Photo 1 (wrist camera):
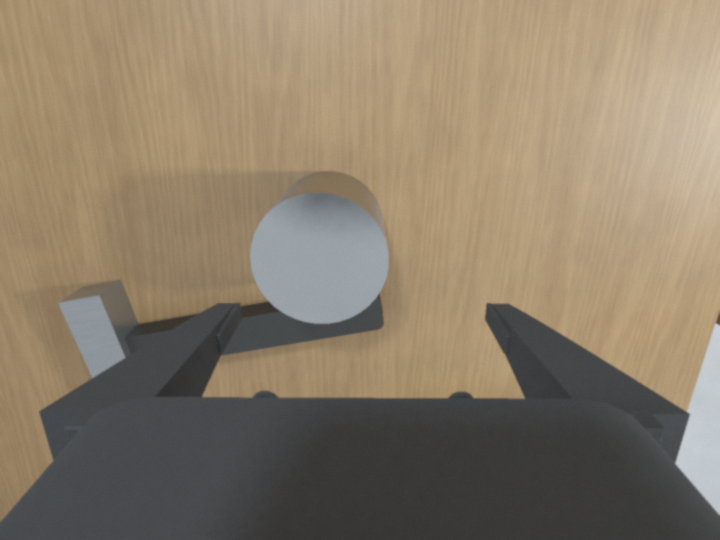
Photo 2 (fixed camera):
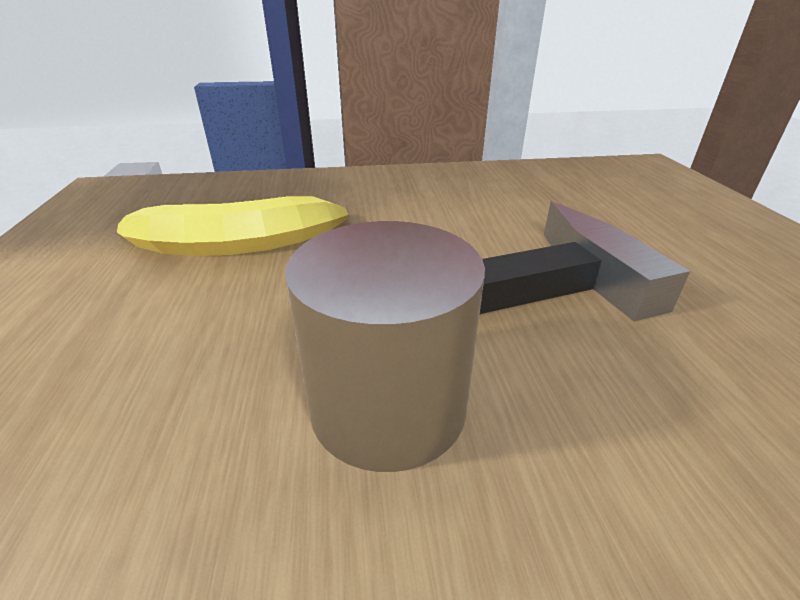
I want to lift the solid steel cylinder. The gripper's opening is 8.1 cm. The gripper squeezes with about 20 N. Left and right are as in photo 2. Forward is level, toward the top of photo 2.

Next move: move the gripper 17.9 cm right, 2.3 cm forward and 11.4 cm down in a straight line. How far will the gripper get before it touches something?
All the way
